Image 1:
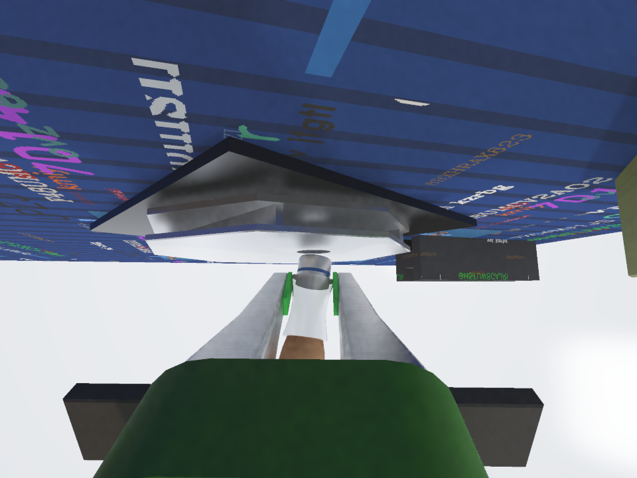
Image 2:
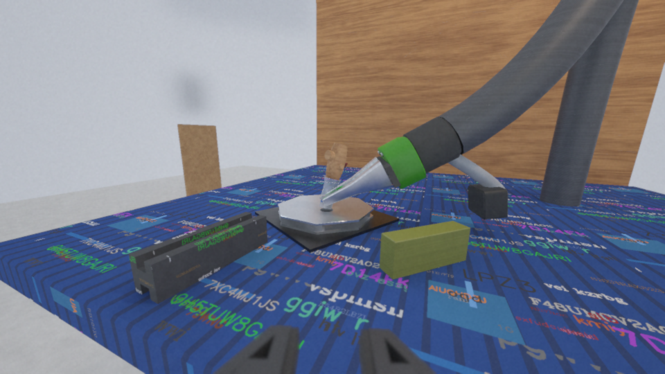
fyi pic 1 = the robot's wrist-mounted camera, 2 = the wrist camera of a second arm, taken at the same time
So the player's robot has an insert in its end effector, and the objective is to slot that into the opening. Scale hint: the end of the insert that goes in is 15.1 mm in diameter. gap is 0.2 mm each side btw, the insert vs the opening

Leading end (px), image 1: (315, 259)
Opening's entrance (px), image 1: (313, 251)
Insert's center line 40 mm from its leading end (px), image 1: (303, 349)
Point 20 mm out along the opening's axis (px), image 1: (313, 296)
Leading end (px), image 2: (325, 207)
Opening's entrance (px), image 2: (326, 209)
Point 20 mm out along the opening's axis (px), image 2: (326, 193)
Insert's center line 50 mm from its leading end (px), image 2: (335, 166)
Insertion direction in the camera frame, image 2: [-0.01, 0.98, 0.22]
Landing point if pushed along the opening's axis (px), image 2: (325, 210)
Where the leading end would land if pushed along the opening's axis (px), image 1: (315, 252)
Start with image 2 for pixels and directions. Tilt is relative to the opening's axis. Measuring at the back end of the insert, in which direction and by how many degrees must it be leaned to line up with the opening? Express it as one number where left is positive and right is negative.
+13°
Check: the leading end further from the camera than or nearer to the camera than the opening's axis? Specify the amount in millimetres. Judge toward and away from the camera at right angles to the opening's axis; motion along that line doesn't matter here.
Nearer, 1 mm
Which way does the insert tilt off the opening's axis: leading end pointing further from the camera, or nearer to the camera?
Nearer
